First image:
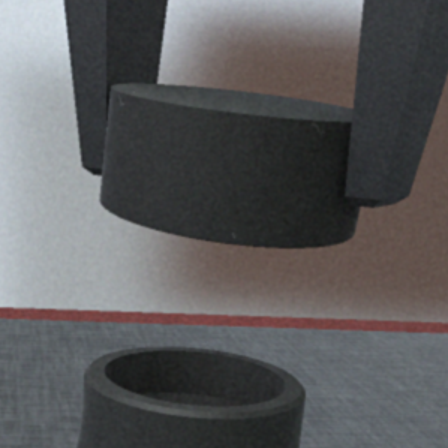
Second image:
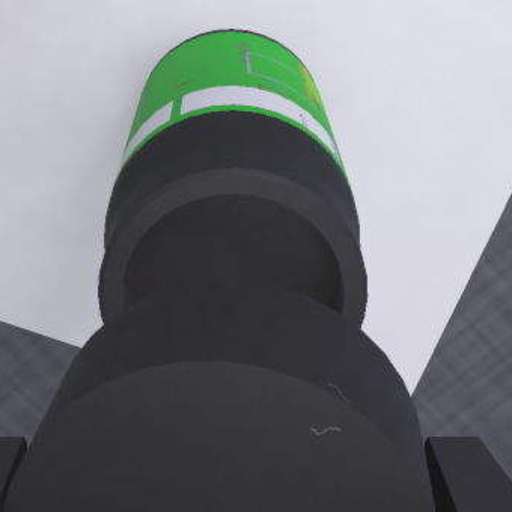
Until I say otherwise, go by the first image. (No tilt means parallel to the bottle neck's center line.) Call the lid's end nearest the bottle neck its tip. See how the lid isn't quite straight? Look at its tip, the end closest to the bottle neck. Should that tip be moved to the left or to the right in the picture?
Right
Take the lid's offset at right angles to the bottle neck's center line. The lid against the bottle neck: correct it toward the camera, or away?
toward the camera
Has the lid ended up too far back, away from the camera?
Yes
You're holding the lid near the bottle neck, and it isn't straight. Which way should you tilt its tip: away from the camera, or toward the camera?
toward
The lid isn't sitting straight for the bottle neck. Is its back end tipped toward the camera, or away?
Toward
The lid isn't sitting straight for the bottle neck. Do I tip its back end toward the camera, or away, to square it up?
Away
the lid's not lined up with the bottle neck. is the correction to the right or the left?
to the left
